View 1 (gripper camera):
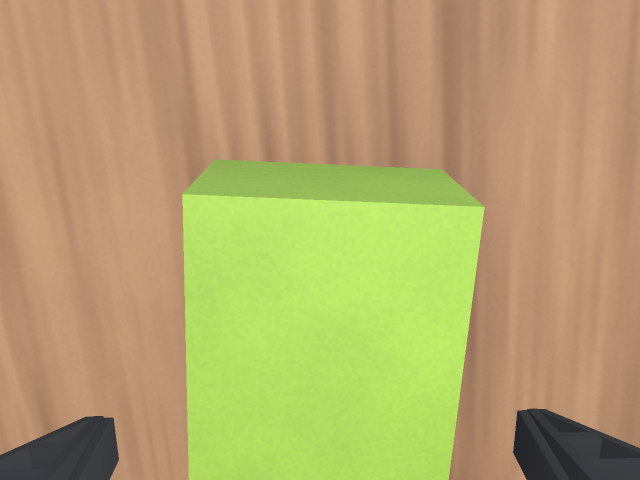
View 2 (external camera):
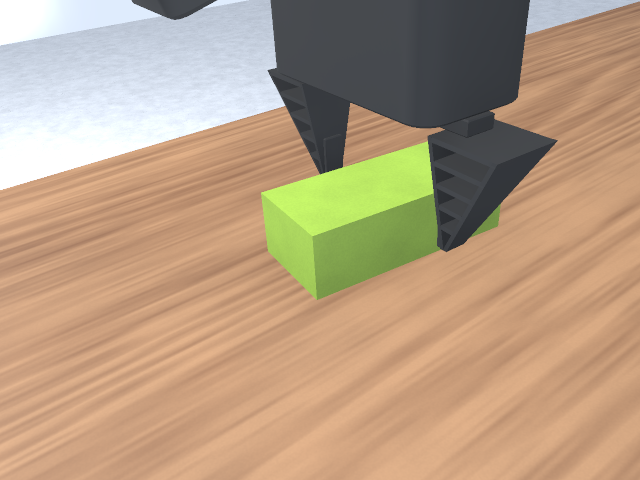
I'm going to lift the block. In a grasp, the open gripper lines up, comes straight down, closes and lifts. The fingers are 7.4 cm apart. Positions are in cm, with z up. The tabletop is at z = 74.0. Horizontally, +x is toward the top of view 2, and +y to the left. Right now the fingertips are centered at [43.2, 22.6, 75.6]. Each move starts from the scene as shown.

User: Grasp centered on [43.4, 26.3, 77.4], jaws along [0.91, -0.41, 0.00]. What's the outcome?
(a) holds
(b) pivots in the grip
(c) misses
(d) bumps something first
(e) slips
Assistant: c

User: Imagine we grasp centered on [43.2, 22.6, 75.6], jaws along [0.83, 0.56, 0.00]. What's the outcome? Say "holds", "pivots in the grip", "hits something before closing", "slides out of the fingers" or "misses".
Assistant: holds

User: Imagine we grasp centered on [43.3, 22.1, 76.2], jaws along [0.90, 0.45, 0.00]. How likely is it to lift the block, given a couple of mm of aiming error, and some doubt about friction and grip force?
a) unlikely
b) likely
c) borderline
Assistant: b

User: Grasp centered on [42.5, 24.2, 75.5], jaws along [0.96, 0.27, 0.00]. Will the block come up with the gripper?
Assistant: Yes

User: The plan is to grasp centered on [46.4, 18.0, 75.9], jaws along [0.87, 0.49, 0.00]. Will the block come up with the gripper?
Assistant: No.

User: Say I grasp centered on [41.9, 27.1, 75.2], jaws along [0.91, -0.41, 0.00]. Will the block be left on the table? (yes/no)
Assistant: yes

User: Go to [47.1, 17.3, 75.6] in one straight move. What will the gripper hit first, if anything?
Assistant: Nothing

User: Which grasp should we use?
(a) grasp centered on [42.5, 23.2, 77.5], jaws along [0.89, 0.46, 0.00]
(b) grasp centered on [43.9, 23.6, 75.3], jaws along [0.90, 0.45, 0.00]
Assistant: (b)

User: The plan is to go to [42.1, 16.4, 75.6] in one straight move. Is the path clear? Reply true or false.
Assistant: false

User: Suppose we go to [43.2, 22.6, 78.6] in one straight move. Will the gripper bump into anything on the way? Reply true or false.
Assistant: false

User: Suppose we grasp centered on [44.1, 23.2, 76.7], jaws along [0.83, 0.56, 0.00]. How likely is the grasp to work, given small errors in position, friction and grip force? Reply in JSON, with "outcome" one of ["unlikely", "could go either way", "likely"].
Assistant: {"outcome": "could go either way"}
